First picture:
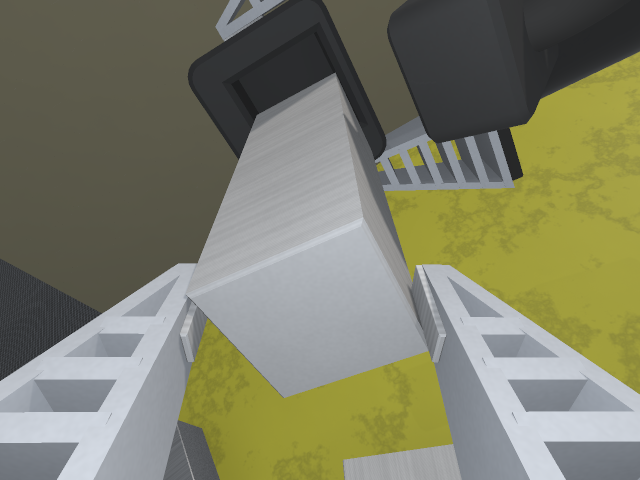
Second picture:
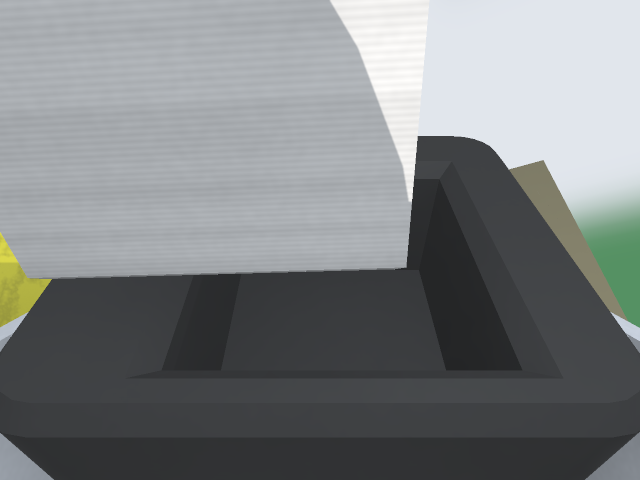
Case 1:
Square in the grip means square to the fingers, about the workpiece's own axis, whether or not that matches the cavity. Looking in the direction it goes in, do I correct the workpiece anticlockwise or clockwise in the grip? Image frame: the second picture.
clockwise

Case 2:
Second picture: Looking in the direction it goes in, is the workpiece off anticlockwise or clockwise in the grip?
anticlockwise

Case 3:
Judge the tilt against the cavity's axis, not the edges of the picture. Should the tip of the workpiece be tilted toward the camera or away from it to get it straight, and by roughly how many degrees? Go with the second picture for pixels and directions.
Away from the camera, 6°

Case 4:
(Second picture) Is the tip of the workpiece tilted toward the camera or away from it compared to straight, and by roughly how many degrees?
Toward the camera, 6°

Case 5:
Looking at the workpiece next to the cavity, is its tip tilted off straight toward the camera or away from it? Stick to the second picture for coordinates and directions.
Its tip is tilted off toward the camera.

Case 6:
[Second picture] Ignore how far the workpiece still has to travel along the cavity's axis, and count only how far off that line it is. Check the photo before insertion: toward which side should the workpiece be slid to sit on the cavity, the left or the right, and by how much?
The right, 9.7 mm

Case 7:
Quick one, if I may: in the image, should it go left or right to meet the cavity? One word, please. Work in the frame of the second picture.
right

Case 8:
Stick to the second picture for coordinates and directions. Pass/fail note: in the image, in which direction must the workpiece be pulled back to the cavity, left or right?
Right

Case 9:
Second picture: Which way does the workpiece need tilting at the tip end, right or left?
Left

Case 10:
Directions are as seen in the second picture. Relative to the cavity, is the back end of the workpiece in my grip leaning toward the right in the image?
No

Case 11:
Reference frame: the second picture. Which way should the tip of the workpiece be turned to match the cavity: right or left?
Left
